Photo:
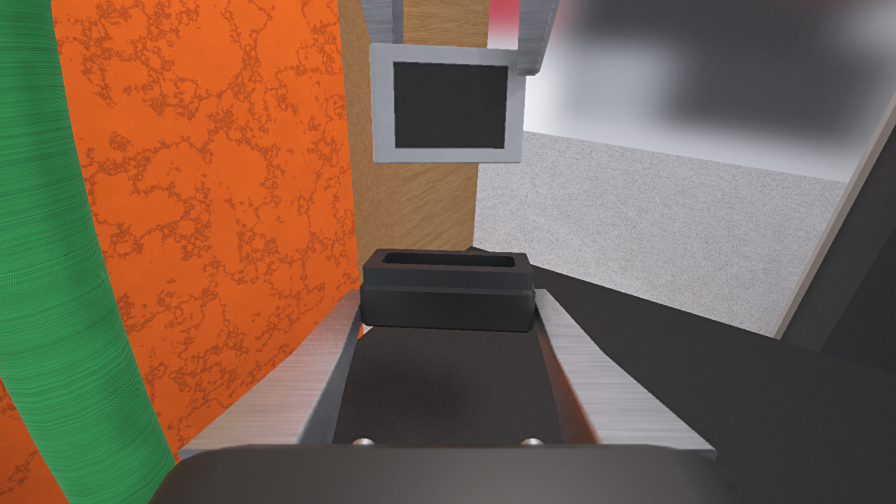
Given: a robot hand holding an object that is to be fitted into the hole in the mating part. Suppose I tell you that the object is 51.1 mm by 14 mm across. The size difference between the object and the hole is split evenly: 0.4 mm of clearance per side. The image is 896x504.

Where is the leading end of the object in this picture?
[447, 162]
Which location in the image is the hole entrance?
[448, 259]
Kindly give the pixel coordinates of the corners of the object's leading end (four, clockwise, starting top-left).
[374, 160], [509, 160], [521, 163], [375, 163]
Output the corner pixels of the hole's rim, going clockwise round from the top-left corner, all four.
[388, 252], [513, 256], [516, 267], [380, 263]
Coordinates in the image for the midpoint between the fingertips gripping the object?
[456, 76]
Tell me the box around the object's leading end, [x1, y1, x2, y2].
[374, 160, 521, 163]
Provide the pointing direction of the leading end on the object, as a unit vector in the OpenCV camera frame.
[-0.01, 0.96, 0.28]
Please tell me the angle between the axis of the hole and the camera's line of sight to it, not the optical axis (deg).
73 degrees
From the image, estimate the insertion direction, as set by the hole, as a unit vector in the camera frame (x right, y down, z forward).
[-0.01, 0.96, 0.28]
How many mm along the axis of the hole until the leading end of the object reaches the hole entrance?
39 mm
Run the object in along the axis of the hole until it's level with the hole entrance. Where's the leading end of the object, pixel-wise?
[445, 266]
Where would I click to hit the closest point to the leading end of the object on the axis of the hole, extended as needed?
[450, 160]
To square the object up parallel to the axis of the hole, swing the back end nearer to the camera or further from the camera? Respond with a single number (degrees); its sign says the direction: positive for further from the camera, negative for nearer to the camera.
0
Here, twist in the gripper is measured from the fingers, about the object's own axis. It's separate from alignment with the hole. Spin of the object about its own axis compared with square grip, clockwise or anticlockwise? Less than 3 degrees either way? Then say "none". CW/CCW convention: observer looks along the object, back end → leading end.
Anticlockwise
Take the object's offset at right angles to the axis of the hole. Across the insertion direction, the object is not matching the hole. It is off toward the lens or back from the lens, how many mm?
Toward the lens, 9 mm.
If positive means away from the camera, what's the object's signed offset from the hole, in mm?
-9 mm
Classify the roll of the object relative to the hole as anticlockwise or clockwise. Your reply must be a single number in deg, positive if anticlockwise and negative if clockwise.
14
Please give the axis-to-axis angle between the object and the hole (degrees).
0 degrees
